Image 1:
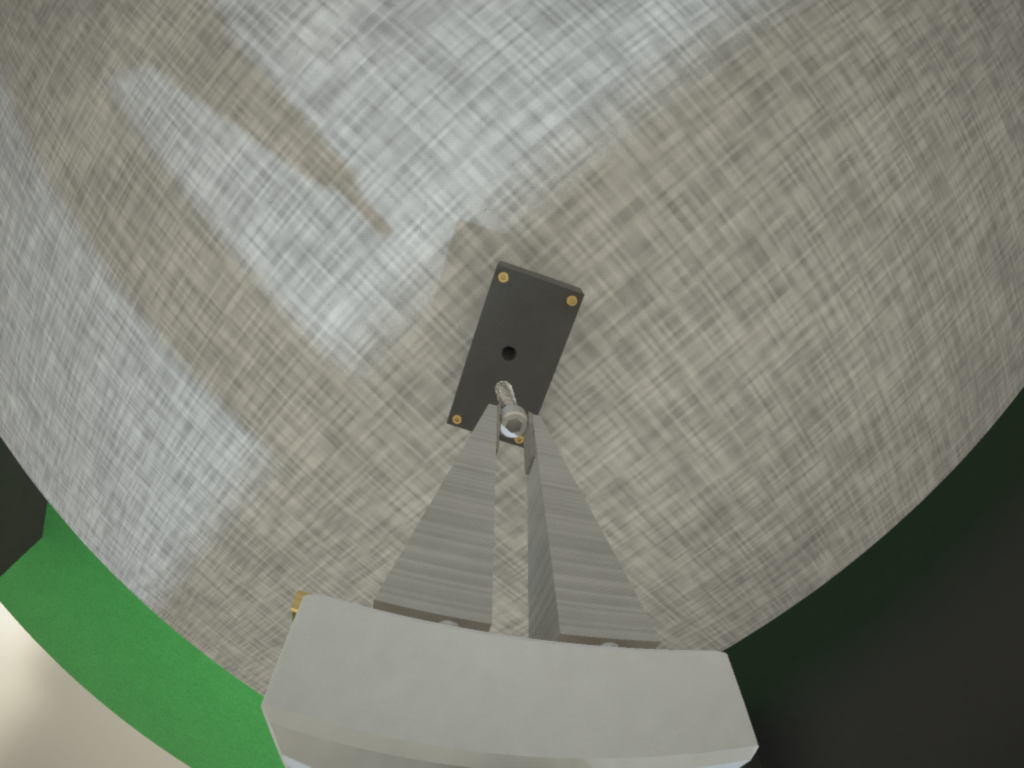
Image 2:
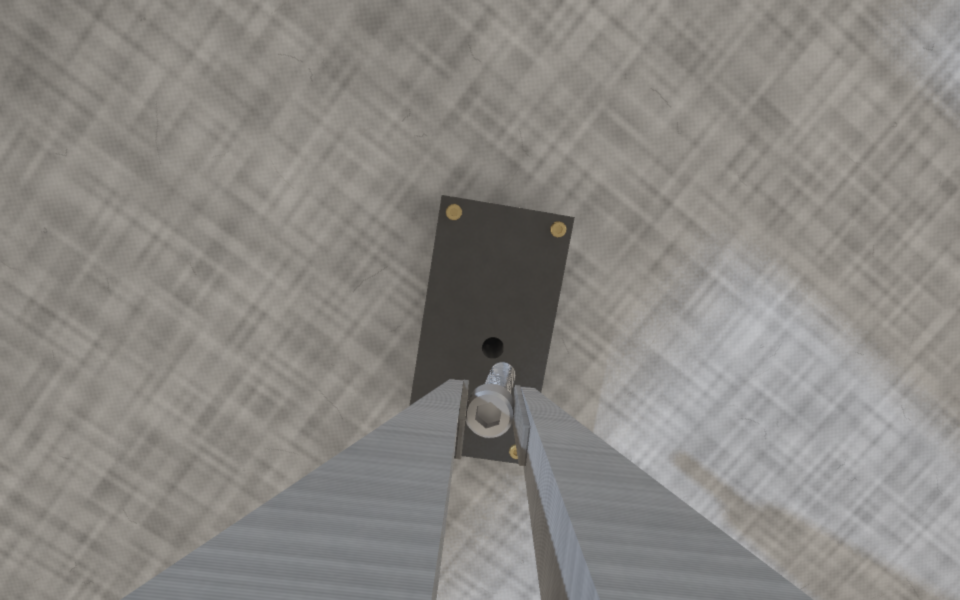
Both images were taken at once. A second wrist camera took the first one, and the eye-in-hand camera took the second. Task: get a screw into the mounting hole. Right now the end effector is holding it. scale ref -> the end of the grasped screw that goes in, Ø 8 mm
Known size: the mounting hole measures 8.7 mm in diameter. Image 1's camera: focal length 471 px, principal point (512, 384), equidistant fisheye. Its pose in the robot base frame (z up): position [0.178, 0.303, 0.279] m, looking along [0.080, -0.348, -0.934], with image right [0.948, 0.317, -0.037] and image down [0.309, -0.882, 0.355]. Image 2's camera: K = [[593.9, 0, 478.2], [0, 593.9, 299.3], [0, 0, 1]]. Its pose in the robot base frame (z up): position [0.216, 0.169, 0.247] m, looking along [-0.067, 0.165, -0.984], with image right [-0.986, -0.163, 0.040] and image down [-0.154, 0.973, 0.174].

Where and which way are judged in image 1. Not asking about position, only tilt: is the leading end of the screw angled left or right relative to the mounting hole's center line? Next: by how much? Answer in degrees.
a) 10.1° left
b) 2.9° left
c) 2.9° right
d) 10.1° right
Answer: a
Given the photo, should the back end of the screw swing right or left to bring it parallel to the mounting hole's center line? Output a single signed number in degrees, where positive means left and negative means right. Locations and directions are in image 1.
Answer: 10.1
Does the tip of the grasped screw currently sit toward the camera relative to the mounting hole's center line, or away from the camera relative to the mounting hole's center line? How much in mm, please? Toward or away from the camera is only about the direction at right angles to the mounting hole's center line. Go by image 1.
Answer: away, 3 mm
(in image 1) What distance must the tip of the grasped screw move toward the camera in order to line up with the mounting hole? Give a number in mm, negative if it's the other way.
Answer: 3
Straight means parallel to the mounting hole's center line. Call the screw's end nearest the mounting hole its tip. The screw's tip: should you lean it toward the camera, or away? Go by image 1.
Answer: away
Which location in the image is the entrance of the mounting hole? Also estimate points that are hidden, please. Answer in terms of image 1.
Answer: (508, 353)
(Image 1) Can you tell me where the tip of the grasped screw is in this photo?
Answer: (503, 387)
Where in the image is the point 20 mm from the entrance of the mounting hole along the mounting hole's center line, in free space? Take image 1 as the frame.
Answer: (507, 364)
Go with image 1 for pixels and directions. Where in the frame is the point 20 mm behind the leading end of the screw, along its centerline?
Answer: (508, 406)
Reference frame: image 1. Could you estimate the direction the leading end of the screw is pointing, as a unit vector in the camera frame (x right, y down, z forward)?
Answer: [-0.13, -0.40, 0.91]
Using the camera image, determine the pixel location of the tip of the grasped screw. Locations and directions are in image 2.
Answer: (502, 374)
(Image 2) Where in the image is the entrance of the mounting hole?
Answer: (492, 347)
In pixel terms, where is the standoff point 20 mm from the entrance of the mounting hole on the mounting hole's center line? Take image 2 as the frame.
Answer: (496, 362)
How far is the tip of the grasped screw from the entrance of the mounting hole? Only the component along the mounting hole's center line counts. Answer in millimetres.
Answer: 45 mm
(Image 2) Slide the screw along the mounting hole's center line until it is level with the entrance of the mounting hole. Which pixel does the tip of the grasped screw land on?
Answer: (493, 339)
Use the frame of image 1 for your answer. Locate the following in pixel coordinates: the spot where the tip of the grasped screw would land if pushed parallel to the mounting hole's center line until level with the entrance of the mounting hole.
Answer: (507, 359)
